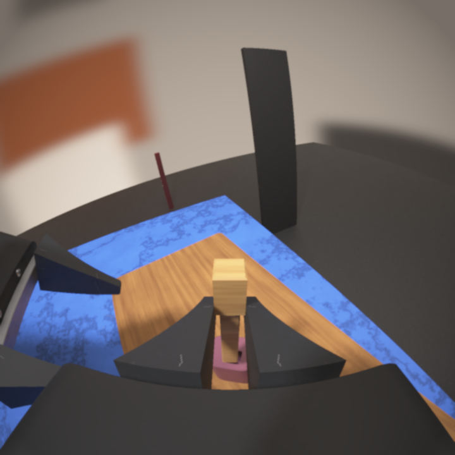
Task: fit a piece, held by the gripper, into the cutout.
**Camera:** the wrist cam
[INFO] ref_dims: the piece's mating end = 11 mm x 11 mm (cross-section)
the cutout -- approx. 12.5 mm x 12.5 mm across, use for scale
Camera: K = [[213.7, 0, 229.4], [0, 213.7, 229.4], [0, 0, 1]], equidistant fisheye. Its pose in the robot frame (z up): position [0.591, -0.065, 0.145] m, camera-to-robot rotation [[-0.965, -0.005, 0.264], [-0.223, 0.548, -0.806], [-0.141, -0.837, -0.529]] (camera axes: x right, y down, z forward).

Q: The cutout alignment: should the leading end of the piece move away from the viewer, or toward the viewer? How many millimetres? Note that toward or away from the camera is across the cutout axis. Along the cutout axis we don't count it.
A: Away, 5.2 mm
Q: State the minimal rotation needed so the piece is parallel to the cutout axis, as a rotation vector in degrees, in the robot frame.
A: [-5, 7, 0]
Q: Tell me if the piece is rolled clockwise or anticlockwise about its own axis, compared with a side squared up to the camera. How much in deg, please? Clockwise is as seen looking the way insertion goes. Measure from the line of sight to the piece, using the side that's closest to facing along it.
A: 0°
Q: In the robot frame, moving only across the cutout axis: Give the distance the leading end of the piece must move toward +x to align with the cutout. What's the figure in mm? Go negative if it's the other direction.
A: 0.4
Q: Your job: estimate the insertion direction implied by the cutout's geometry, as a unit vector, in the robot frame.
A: [0.00, 0.00, -1.00]
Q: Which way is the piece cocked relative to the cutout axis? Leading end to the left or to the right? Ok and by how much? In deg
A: Left, 9°
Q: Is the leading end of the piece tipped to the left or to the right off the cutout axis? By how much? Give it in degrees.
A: Left, 9°
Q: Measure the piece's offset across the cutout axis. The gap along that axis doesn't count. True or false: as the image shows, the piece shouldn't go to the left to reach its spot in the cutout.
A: True
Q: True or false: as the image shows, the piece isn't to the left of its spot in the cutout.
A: False
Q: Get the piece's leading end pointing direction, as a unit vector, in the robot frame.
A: [0.12, 0.09, -0.99]
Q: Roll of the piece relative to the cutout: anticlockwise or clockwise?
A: Anticlockwise
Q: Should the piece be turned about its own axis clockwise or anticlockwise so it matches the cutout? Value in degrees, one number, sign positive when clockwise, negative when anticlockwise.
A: 13
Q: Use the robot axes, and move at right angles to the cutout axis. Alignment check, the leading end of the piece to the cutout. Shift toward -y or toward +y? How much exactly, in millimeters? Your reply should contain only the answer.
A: -y, 5.8 mm
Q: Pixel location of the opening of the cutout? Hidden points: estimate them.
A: [233, 356]
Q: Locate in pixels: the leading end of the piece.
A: [229, 356]
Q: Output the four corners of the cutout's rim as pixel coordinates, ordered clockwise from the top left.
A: [227, 349], [242, 351], [239, 364], [224, 362]
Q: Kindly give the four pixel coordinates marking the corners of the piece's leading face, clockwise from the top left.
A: [222, 349], [237, 349], [237, 362], [222, 362]
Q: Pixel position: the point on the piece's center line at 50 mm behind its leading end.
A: [229, 316]
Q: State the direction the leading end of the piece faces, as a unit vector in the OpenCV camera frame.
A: [0.00, 0.87, 0.49]
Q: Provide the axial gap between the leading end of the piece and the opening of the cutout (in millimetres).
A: 14.9 mm
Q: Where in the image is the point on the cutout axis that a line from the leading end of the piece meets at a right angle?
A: [231, 349]
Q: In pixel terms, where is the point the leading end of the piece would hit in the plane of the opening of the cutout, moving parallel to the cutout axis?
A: [232, 363]
